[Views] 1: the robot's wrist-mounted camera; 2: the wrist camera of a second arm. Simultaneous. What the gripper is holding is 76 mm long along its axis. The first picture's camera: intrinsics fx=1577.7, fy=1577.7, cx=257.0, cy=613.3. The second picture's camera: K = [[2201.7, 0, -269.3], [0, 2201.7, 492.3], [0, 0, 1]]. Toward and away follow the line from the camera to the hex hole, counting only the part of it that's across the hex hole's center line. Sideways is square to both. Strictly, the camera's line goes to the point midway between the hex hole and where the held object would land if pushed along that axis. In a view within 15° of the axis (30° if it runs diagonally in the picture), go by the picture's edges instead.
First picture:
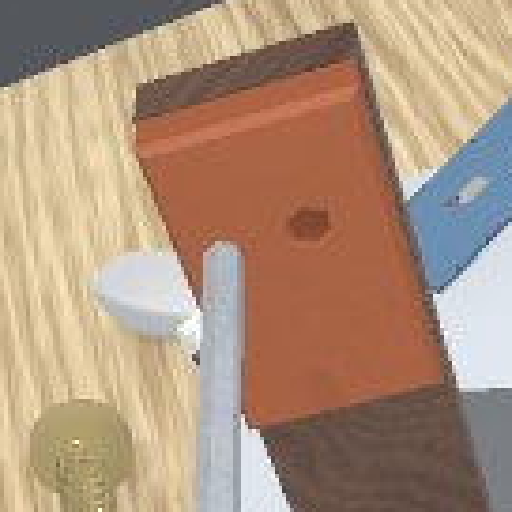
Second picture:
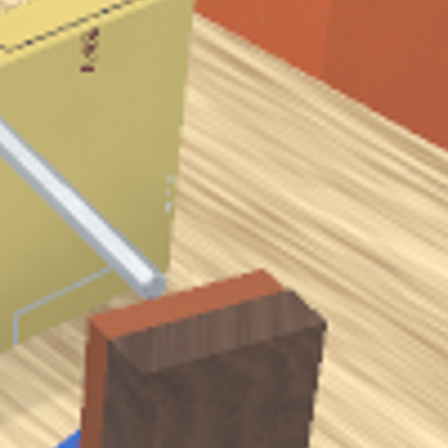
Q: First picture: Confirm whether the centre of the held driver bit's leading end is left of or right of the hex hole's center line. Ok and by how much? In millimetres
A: Left, 7.1 mm

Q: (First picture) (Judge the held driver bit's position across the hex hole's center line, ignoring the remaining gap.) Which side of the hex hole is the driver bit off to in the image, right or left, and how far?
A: Left, 7.1 mm

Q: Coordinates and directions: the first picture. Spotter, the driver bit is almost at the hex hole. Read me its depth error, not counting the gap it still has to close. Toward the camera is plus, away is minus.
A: +2.9 mm

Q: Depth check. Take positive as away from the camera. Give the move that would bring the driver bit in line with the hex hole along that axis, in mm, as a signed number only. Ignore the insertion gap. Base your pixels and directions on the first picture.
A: +2.9

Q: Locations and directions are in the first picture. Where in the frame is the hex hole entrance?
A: (310, 227)

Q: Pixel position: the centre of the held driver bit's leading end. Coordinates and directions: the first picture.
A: (223, 255)

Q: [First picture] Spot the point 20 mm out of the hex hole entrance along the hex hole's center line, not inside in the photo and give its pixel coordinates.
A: (316, 374)

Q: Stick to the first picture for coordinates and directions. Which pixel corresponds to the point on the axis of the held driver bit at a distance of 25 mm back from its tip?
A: (218, 462)

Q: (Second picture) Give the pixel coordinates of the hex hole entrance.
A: (142, 387)

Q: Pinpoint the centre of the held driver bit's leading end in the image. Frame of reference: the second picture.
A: (155, 288)

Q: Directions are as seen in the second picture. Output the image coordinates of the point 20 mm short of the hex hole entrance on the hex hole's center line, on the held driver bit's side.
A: (45, 284)

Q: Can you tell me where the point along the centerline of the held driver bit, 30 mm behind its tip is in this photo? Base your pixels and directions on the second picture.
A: (15, 150)

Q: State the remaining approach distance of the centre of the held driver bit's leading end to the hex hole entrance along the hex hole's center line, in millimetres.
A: 8.4 mm

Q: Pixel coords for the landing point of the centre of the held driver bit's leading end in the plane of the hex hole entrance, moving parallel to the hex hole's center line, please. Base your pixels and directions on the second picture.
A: (200, 332)

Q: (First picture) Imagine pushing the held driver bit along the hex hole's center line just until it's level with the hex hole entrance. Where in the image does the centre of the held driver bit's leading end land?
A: (225, 198)

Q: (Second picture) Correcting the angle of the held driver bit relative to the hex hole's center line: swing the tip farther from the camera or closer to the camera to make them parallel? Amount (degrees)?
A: 0°
